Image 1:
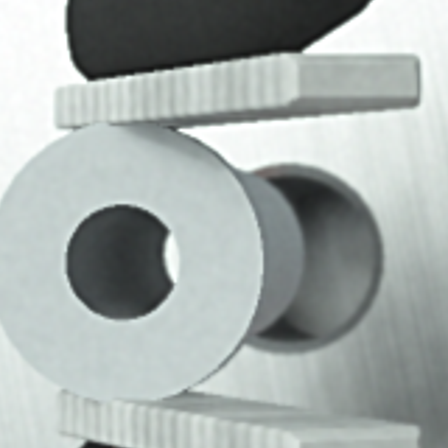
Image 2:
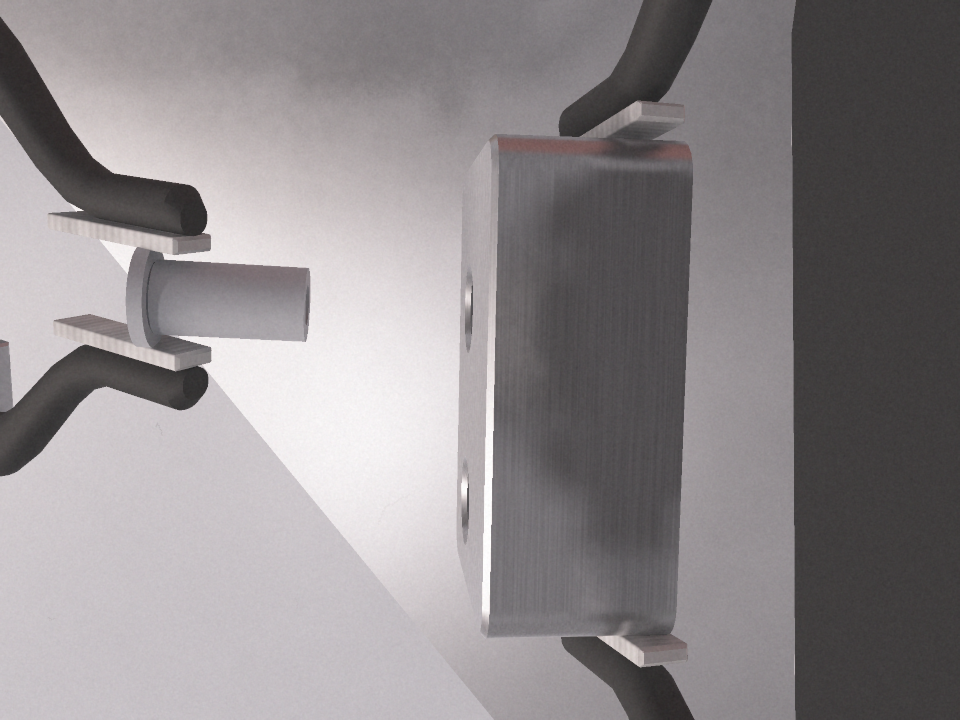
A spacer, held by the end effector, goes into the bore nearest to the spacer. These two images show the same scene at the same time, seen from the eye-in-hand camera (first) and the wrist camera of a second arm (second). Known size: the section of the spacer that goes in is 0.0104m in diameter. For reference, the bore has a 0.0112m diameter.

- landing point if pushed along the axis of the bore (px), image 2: (468, 307)
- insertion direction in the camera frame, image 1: [0.36, 0.01, 0.93]
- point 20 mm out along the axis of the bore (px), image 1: (227, 252)
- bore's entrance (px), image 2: (468, 308)
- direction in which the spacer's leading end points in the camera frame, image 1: [0.36, -0.03, 0.93]
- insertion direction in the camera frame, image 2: [0.99, 0.01, 0.10]
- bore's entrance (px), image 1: (286, 258)
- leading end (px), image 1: (214, 254)
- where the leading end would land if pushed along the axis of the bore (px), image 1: (283, 260)
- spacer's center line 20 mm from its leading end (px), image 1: (134, 261)
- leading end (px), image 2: (307, 305)
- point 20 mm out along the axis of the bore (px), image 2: (327, 306)

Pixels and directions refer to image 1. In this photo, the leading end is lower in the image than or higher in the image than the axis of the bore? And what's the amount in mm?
lower, 0.1 mm

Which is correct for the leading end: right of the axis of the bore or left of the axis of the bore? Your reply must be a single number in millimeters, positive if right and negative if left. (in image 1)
-0.2
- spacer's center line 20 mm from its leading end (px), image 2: (160, 297)

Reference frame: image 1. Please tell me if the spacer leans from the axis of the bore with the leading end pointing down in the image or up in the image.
up

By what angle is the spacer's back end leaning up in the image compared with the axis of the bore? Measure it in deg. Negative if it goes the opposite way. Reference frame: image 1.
-2
